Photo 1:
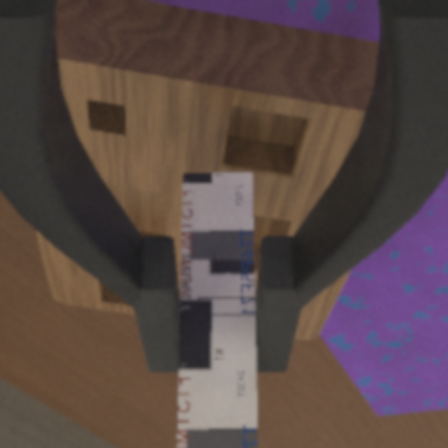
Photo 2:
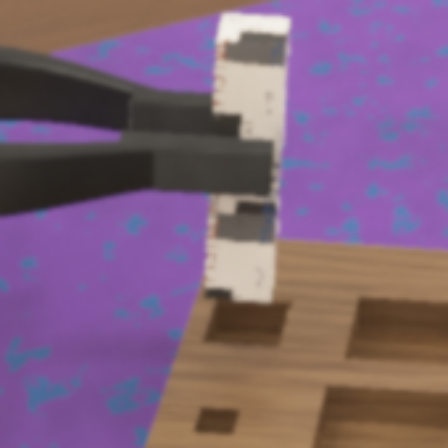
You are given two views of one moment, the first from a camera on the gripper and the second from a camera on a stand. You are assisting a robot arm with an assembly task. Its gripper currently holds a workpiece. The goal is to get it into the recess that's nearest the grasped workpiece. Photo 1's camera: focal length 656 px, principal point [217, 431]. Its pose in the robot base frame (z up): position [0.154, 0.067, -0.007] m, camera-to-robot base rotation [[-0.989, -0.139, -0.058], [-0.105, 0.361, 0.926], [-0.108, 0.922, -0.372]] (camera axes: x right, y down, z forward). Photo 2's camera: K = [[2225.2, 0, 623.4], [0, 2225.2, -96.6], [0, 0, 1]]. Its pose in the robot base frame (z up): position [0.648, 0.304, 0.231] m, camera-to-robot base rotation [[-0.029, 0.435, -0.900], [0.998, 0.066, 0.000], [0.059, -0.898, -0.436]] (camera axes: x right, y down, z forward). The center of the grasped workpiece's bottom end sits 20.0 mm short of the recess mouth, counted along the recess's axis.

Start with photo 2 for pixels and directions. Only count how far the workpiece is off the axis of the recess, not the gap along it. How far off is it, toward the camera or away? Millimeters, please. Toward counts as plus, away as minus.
+10.5 mm
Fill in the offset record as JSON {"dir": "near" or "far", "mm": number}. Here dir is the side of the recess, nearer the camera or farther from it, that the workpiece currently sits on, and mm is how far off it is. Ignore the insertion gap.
{"dir": "near", "mm": 10.5}
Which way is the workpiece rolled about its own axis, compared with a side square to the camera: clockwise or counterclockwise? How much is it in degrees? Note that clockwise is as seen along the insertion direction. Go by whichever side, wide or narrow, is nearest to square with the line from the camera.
3° clockwise
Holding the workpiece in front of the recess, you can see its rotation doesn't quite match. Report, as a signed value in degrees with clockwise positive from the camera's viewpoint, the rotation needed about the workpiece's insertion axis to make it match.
+6 degrees
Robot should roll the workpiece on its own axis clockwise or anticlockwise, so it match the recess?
clockwise
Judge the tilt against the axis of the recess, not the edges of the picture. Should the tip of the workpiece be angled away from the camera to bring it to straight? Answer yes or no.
yes
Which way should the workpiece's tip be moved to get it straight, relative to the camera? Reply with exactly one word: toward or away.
away
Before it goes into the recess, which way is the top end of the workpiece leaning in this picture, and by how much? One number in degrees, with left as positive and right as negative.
-4°
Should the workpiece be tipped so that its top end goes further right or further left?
left
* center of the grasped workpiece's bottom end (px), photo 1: [217, 195]
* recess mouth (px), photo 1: [263, 144]
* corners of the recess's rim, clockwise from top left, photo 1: [231, 107], [308, 120], [291, 176], [222, 165]
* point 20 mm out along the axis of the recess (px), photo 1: [257, 200]
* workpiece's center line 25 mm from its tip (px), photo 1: [217, 276]
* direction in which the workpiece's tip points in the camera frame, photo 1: [0.00, -0.95, 0.32]
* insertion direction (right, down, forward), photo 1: [0.11, -0.92, 0.37]
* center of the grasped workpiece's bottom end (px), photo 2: [240, 283]
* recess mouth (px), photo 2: [247, 320]
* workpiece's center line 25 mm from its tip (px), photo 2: [244, 201]
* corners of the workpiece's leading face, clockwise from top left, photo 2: [210, 266], [275, 269], [271, 302], [204, 298]
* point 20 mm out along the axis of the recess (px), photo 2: [246, 260]
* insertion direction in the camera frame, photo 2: [-0.06, 0.90, 0.44]
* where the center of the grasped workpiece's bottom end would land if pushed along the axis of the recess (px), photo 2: [241, 343]
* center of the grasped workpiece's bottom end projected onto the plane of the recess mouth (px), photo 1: [225, 138]
